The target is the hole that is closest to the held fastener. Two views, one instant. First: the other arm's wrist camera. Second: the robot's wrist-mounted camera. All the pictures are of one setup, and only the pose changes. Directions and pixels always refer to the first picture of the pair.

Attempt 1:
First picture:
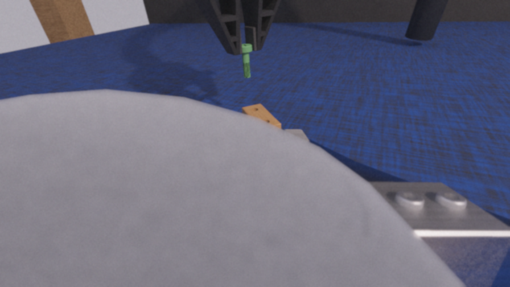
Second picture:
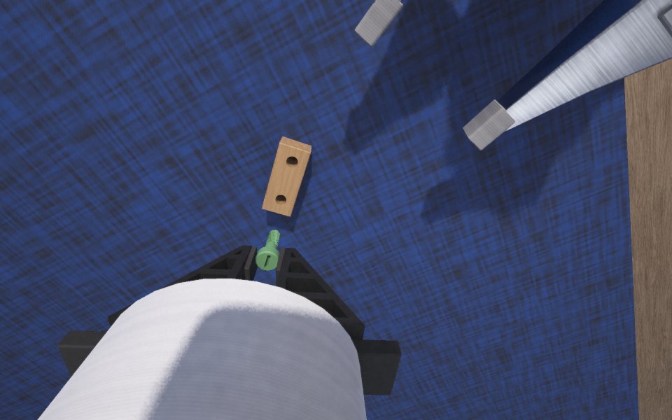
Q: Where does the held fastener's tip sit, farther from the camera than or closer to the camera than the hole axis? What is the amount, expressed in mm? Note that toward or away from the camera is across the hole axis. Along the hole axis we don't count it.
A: 6.9 mm farther

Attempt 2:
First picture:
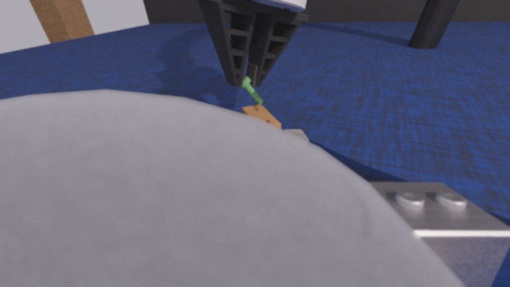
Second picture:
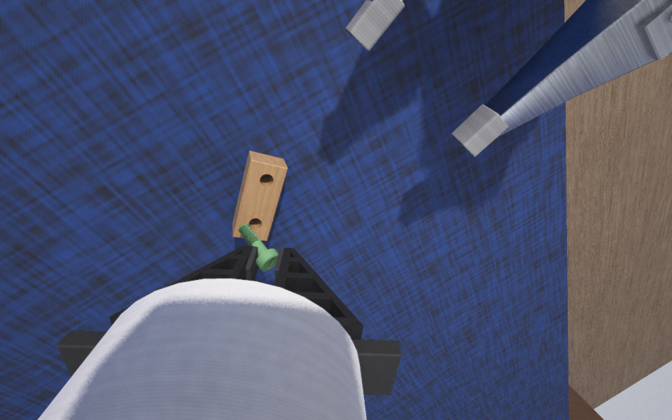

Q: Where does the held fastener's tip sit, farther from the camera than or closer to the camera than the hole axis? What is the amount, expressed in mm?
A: 2.6 mm farther
